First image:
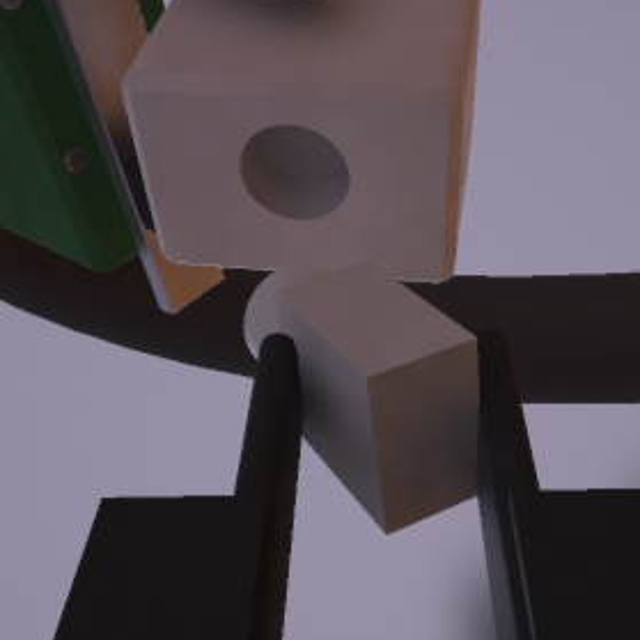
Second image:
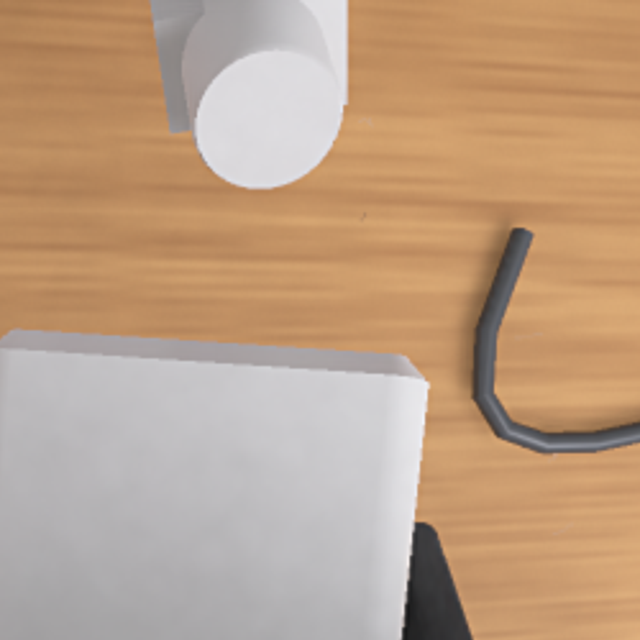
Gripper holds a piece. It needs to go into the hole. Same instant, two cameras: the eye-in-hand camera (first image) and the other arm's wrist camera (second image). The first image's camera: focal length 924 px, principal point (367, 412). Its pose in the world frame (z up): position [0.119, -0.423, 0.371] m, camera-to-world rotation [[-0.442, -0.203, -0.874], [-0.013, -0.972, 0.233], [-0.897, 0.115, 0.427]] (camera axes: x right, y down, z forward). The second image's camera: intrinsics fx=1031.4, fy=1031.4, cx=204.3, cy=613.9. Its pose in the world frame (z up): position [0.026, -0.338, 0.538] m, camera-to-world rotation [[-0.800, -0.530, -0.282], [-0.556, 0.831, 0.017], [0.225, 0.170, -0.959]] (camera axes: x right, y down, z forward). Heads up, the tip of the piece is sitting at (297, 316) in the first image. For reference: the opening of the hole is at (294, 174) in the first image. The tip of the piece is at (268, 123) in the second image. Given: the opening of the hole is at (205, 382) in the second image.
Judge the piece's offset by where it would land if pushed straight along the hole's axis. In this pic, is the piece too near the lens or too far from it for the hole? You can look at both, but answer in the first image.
Too far

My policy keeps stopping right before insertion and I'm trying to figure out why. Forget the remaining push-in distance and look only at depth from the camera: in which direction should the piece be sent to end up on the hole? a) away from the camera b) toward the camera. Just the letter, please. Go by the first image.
b

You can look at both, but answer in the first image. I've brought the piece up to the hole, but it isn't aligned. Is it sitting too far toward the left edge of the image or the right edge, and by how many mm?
The right edge, 6 mm

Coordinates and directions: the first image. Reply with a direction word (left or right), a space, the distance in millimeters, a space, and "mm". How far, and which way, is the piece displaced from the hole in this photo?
right 6 mm

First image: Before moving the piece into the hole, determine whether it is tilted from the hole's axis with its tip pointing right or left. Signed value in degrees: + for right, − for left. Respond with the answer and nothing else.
-28.1

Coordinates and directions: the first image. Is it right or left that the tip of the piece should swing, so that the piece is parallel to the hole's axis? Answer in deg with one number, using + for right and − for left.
28.1
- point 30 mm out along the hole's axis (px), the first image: (249, 309)
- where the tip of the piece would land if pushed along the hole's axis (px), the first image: (331, 195)

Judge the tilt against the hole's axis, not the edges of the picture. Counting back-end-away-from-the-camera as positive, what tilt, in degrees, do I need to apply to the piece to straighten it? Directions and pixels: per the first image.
29.3 degrees
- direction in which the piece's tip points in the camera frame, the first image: [-0.46, -0.45, 0.76]
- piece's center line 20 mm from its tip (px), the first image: (366, 380)
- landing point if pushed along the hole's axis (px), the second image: (243, 392)
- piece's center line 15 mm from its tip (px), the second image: (249, 45)
